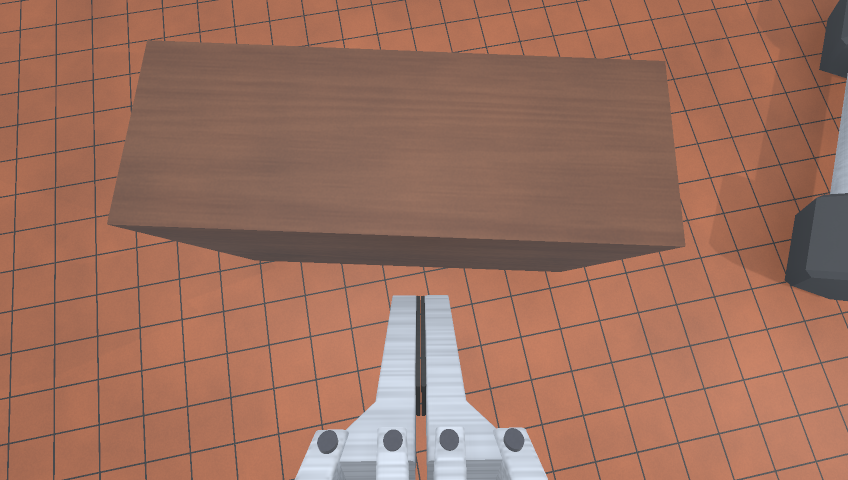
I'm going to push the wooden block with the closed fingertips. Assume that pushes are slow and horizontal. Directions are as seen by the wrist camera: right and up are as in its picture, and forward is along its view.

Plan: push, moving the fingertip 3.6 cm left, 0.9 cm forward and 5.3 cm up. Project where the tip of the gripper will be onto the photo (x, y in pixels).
(330, 173)

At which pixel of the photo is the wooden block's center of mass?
(407, 186)

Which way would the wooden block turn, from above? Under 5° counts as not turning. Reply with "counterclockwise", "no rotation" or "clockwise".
clockwise
